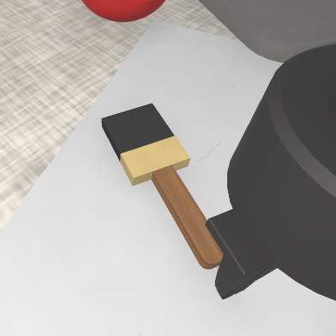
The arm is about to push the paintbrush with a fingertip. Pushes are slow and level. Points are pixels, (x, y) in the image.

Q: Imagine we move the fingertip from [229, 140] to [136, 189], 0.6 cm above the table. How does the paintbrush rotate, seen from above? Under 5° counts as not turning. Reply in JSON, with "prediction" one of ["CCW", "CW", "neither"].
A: {"prediction": "CW"}

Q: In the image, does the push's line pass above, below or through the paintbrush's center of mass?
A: Below it

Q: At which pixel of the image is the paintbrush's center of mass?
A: [156, 163]

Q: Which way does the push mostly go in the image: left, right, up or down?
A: left
